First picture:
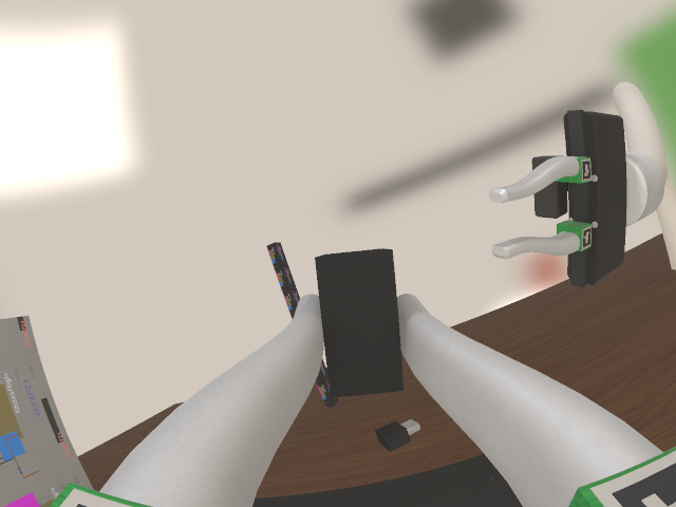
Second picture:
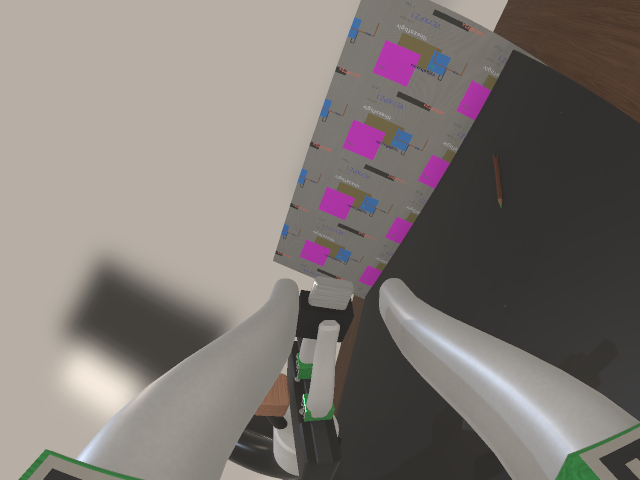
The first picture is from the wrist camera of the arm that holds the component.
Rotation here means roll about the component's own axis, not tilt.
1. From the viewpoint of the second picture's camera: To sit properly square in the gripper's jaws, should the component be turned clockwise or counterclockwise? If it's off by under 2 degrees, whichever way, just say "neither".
counterclockwise

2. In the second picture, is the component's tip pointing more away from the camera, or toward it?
toward

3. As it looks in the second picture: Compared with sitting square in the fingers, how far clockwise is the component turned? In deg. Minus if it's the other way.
6.0
